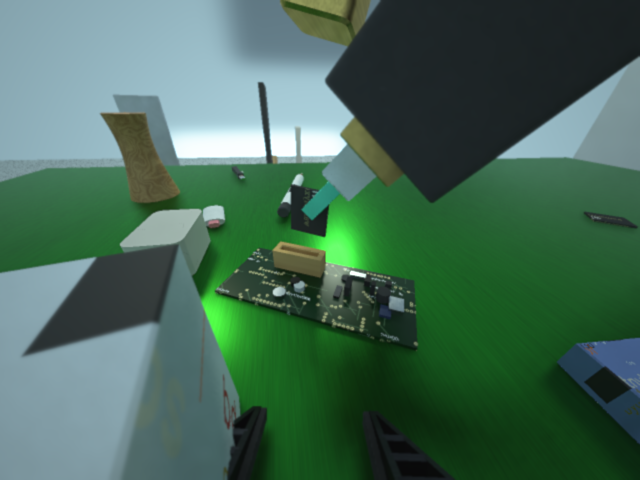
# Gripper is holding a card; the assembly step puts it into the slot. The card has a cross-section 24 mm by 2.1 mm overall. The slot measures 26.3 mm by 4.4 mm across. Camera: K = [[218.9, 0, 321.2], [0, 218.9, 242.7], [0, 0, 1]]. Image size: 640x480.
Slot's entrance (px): [299, 250]
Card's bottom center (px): [308, 232]
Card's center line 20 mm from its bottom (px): [309, 206]
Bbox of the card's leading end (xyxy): [291, 227, 325, 237]
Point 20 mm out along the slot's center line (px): [298, 223]
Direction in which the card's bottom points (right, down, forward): [-0.07, 0.76, 0.65]
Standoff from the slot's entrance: 9 mm
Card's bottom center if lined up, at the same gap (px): [298, 238]
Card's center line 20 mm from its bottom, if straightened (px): [307, 204]
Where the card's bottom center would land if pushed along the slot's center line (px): [308, 244]

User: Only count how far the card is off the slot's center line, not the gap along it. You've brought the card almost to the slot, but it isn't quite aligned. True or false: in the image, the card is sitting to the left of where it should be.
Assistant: False

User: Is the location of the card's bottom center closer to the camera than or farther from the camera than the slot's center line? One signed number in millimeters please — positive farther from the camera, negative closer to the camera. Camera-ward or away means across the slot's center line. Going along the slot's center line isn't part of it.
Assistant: +8

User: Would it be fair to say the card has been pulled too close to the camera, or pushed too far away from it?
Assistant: pushed

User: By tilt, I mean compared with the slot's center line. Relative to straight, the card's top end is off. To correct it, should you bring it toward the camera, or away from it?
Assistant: away
